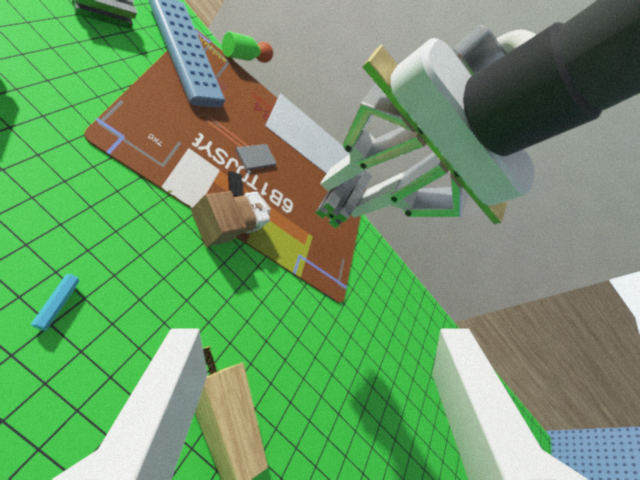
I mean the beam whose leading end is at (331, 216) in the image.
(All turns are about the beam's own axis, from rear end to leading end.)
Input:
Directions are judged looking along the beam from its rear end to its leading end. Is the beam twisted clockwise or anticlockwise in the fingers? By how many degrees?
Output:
9° clockwise
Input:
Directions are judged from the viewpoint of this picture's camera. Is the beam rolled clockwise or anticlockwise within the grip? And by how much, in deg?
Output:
9° anticlockwise
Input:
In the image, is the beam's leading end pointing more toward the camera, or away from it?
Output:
toward
